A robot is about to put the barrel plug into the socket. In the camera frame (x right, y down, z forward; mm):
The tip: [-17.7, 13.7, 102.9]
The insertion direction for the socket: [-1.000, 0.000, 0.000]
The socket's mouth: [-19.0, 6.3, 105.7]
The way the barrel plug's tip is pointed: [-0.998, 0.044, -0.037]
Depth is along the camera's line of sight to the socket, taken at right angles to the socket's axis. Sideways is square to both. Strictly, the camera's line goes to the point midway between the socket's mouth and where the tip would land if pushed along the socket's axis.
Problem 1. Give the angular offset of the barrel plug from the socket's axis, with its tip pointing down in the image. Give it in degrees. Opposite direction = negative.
2.7
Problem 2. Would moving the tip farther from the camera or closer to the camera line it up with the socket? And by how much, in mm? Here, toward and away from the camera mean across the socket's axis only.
farther, 2.0 mm
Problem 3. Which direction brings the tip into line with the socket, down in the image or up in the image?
up
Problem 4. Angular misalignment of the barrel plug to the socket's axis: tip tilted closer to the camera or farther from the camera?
closer
